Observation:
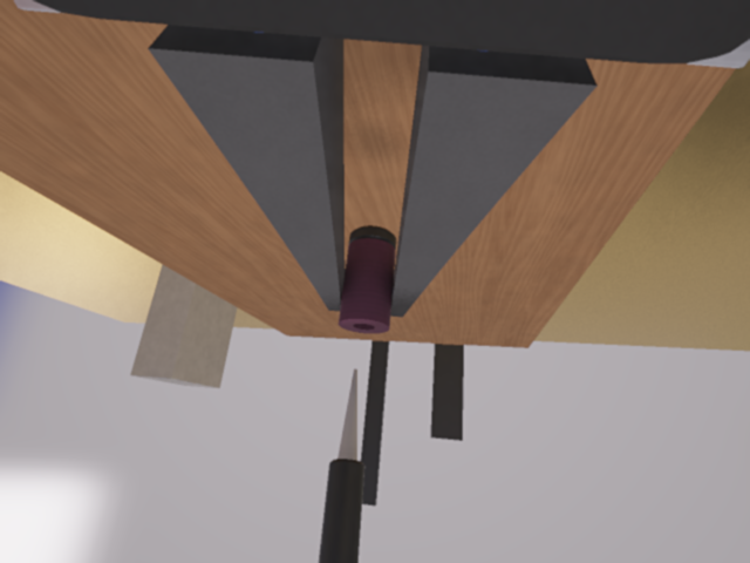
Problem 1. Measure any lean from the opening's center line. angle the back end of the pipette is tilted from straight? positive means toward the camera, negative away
+10°

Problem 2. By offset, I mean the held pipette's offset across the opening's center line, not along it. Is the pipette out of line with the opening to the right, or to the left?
left

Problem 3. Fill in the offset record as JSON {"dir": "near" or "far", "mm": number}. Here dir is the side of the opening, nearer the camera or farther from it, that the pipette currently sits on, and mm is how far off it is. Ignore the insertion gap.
{"dir": "far", "mm": 2.9}
